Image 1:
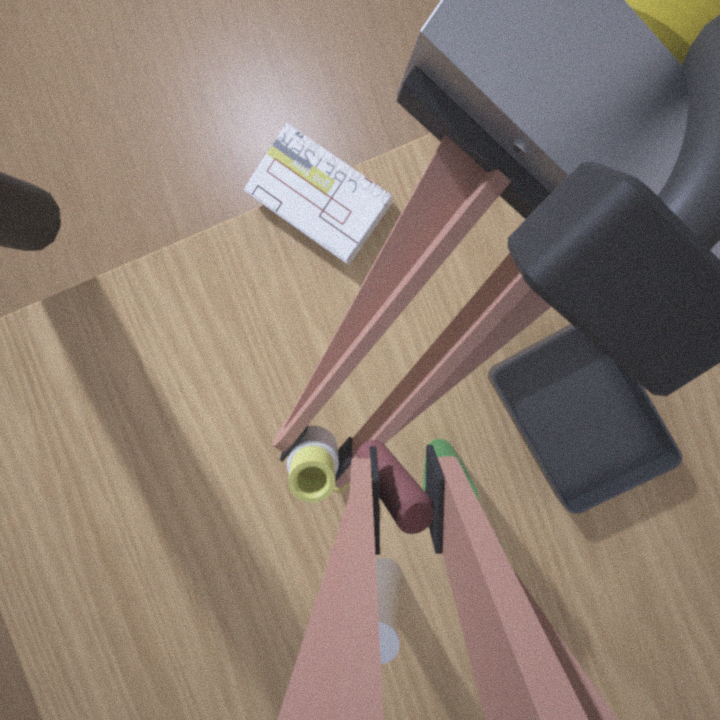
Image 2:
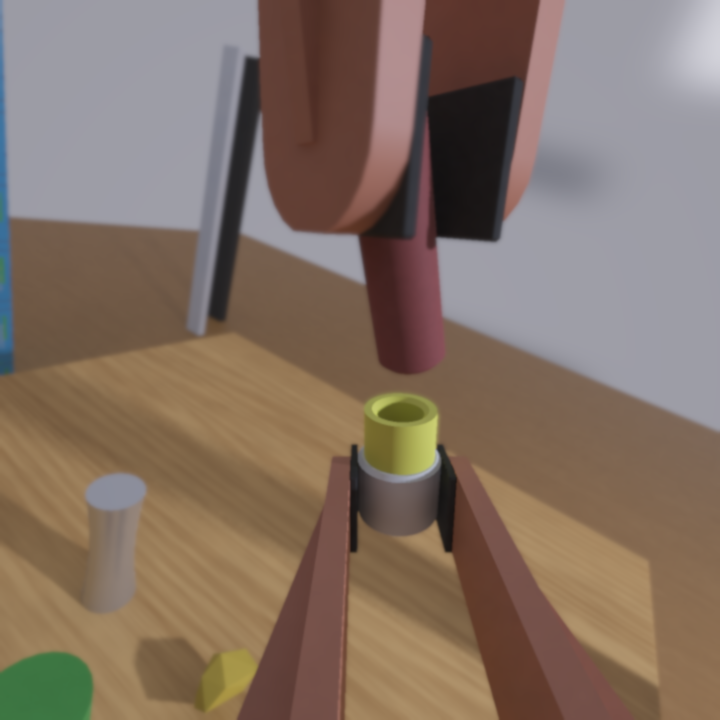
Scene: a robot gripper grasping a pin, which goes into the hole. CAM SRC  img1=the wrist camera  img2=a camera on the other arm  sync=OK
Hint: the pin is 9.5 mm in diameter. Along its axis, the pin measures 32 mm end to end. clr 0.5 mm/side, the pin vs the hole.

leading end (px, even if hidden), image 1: x=371, y=453
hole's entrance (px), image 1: x=311, y=482
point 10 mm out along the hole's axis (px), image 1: x=310, y=498
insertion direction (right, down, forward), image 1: [-0.08, -0.25, 0.96]
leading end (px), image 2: x=412, y=360
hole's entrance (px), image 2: x=400, y=408
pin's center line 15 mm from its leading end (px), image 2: x=399, y=257
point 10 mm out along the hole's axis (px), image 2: x=402, y=366
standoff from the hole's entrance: 21.7 mm
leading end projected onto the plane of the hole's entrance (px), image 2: x=406, y=488
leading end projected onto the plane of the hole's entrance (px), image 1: x=364, y=423
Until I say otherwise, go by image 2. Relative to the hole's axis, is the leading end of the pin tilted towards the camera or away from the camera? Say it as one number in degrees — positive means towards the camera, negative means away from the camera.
-10
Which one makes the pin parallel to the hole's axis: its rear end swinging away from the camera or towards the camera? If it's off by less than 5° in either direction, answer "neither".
away
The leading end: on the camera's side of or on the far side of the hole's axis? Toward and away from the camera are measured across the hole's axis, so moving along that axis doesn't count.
camera's side
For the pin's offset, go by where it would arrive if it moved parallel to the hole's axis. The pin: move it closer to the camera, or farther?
Farther
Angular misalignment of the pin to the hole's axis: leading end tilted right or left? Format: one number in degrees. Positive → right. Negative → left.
8
